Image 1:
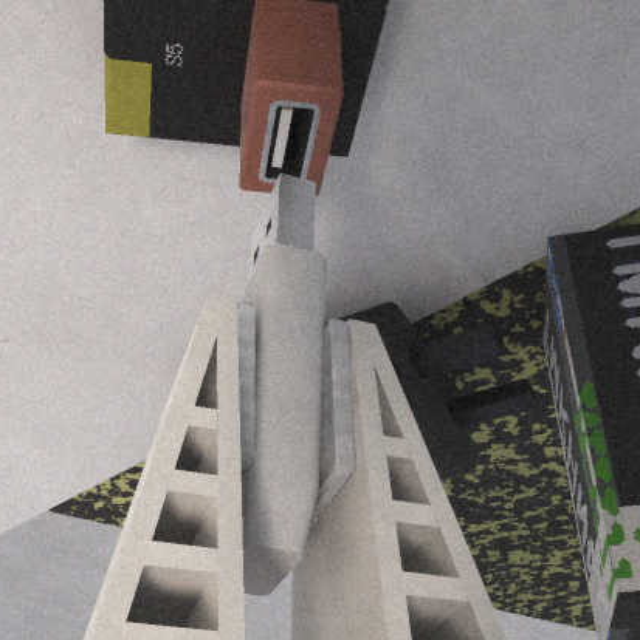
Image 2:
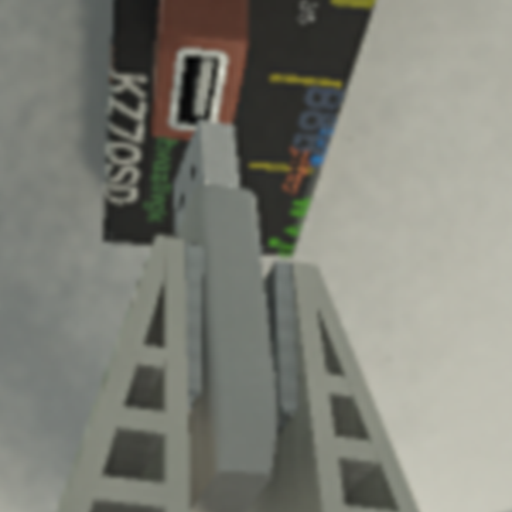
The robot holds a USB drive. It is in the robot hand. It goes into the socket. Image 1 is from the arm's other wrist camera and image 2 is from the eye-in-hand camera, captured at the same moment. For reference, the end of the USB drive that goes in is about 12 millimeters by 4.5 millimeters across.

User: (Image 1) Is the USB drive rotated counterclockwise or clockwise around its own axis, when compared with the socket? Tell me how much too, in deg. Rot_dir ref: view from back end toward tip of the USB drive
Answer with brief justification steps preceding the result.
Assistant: Across its tip, its midline runs from (265, 205) to (300, 213)
Matched to the socket, that would run from (264, 207) to (301, 211)
So it's rolled about 9° clockwise
Answer: clockwise, 9 degrees
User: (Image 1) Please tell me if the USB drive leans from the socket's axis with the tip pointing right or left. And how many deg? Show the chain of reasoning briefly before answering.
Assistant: Tip at (283, 209)
30 mm back along its center line: (268, 422)
If it were straight, that would be at (285, 419)
The difference has a component of 16.6 px left
At about 9.49 px/mm, that's 16.6 / 9.49 = 1.7 mm
Its back end leans asin(1.7 / 30) = 3° that way, so its tip points right
Answer: right, 3 degrees
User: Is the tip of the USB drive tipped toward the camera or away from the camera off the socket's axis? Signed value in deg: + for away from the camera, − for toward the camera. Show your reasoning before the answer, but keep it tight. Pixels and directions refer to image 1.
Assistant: If it were straight, the USB drive would be seen about 46° from end-on
It's seen about 48° from end-on
Its back end leans 48 - 46 = 2° away from the camera, so its tip points toward the camera
Answer: -2
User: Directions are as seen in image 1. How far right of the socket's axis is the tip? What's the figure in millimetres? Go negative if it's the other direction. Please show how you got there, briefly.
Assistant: Tip at (283, 209), socket at (288, 144)
Gap along the axis ≈ 11.3 mm
Pushed straight in, it lands at (282, 143)
Its miss has a component of 6.3 px left
Scale that way ≈ 7.85 px/mm
Offset = 6.3 / 7.85 = 0.8 mm
Answer: -0.8
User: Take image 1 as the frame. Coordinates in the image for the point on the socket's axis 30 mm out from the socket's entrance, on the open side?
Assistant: (291, 333)
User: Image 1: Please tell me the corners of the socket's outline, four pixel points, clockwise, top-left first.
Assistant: (277, 104), (315, 108), (299, 181), (264, 177)
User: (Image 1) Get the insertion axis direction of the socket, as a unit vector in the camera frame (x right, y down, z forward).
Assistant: [0.00, -0.85, 0.53]
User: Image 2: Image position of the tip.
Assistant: (202, 156)
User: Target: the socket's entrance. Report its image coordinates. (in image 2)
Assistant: (197, 91)
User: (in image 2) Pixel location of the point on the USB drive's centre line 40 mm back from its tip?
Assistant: (222, 438)
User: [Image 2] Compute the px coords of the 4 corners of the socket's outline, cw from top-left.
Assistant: (184, 53), (221, 57), (209, 127), (174, 123)
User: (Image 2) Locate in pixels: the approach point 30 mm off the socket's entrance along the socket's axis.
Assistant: (194, 275)
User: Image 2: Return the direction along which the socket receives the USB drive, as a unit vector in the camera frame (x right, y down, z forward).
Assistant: [0.00, -0.85, 0.53]
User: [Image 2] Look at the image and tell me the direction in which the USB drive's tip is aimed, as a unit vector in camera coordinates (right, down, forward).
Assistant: [-0.06, -0.84, 0.54]
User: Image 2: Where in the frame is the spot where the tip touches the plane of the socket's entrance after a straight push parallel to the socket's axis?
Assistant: (203, 92)
